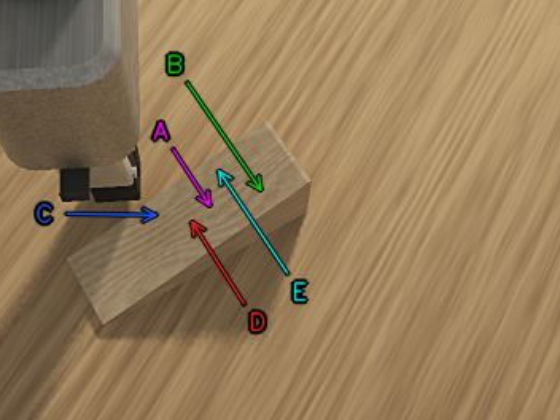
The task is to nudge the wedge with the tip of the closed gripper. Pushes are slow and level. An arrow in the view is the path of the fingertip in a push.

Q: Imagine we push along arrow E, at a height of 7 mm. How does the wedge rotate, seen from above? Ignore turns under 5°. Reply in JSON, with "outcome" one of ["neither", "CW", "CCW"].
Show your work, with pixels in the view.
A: The push goes from (287, 273) to (219, 171).
In the view, it goes mostly up.
The center of mass is at (215, 211).
The push's line passes right of the center of mass.
Pushing up, right of the center of mass, turns it counterclockwise.
Answer: {"outcome": "CCW"}
